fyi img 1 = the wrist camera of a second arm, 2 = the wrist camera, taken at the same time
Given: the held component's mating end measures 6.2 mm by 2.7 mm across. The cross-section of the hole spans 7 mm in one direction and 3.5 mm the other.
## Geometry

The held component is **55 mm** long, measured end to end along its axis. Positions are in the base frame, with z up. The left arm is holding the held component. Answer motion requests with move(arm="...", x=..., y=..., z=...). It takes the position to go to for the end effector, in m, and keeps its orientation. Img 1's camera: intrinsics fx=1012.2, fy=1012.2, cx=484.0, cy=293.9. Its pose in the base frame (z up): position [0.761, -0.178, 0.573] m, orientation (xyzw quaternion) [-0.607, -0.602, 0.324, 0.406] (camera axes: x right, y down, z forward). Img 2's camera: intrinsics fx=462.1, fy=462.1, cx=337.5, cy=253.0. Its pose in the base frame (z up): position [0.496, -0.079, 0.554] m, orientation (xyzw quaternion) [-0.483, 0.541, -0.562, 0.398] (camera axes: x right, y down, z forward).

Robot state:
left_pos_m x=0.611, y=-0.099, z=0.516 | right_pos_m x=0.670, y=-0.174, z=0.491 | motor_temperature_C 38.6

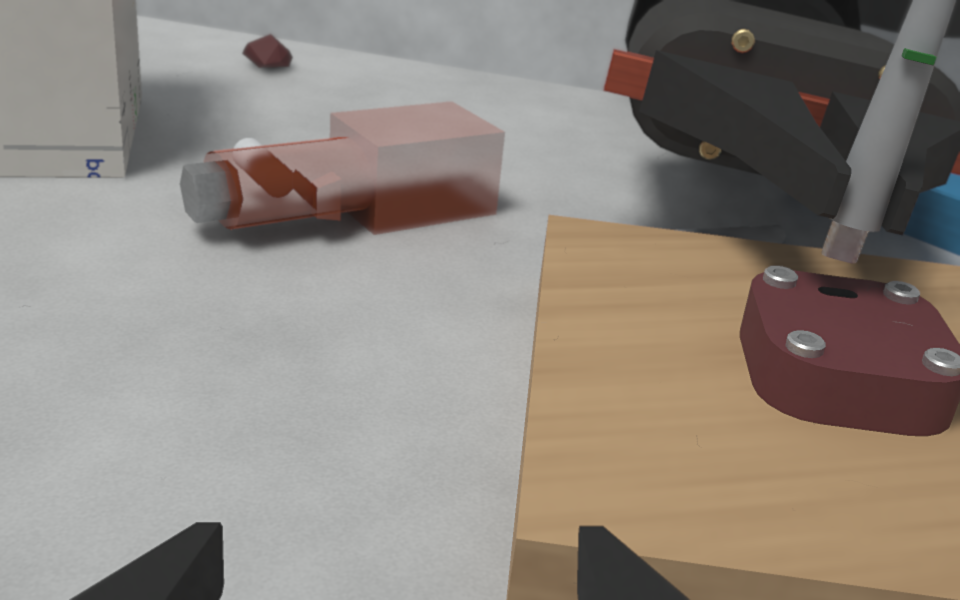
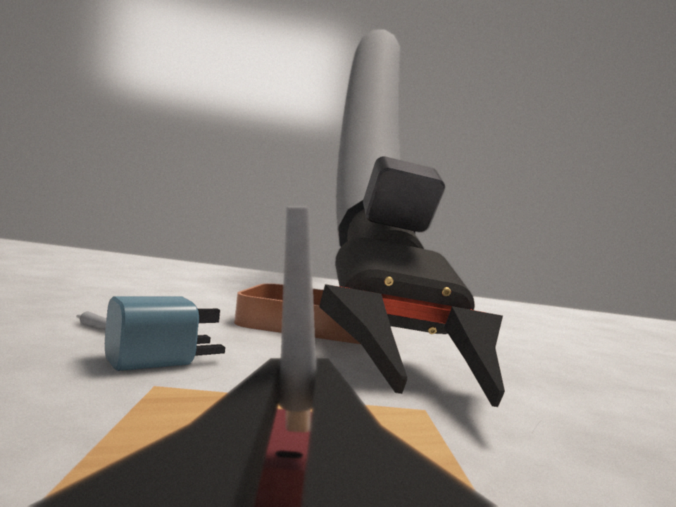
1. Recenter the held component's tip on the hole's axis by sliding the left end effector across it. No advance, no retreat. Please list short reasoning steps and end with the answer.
Now at x=0.611, y=-0.099, z=0.516
Move by x=0.000, y=0.002, z=0.000
x: 0.611 + 0.000 = 0.611
y: -0.099 + 0.002 = -0.097
z: 0.516 + 0.000 = 0.516
Final answer: move(arm="left", x=0.611, y=-0.097, z=0.516)
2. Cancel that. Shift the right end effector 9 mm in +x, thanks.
move(arm="right", x=0.679, y=-0.174, z=0.491)
